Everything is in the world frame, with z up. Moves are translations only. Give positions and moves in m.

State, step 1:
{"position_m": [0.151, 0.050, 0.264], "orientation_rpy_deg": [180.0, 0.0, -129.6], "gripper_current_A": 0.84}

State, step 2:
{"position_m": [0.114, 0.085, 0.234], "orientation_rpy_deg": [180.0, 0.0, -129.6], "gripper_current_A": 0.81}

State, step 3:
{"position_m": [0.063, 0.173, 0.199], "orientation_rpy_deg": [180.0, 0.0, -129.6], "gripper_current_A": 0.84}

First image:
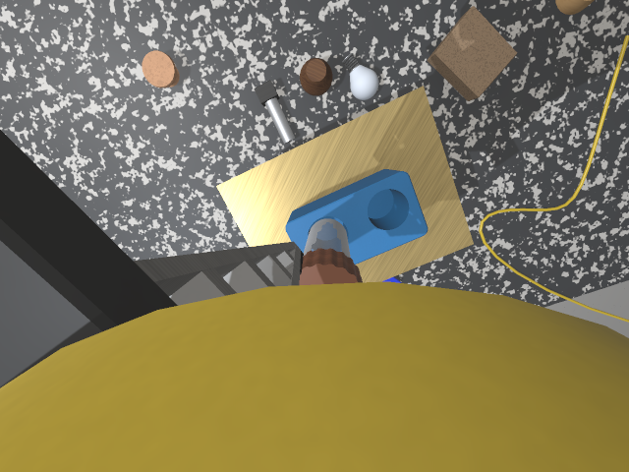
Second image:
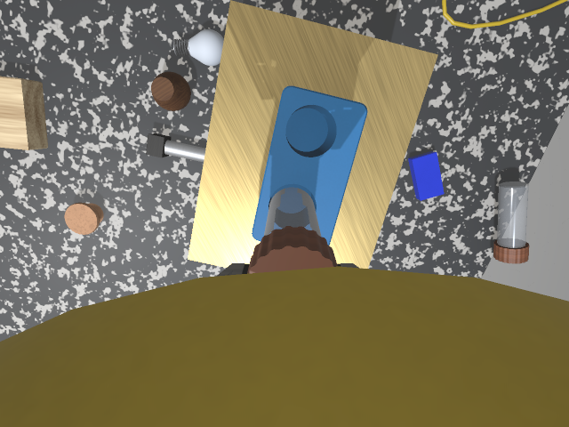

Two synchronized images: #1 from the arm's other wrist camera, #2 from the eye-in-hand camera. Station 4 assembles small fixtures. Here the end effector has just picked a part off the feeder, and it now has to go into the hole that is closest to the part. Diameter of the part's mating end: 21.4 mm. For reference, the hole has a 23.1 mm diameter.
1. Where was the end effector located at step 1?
[0.151, 0.050, 0.264]
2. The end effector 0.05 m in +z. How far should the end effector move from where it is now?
[0.000, 0.000, 0.050]
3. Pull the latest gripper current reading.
0.84 A
